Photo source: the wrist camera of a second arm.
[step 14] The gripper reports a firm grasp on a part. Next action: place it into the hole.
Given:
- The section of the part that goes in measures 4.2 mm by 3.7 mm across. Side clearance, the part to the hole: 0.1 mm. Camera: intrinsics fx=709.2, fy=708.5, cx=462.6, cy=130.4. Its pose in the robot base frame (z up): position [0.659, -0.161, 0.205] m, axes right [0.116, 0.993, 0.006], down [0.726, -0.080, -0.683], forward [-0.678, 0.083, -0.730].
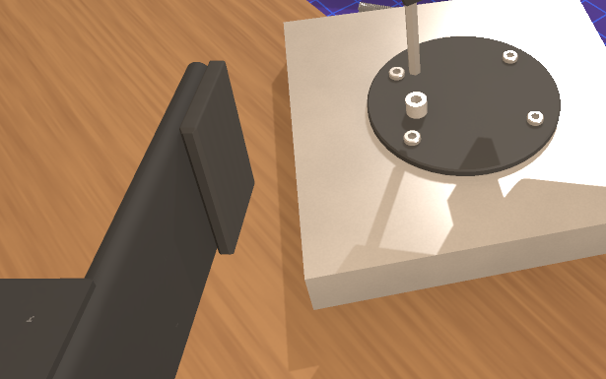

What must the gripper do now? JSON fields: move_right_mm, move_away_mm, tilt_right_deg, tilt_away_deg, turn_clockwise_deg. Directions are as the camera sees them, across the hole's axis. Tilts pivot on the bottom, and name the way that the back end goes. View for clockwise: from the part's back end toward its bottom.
{"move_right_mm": -0.1, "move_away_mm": 0.0, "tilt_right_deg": 0, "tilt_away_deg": 0, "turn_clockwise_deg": 0}

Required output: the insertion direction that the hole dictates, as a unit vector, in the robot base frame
[0.00, 0.00, -1.00]

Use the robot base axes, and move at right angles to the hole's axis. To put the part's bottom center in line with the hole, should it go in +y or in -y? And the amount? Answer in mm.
-y, 0.1 mm

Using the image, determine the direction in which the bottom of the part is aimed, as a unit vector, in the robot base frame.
[0.00, 0.00, -1.00]
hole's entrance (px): [416, 99]
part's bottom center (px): [414, 71]
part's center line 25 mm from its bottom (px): [411, 13]
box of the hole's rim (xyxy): [410, 95, 421, 103]
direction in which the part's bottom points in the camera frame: [-0.01, 0.68, 0.73]
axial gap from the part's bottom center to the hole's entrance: 13.1 mm
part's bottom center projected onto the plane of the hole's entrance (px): [416, 99]
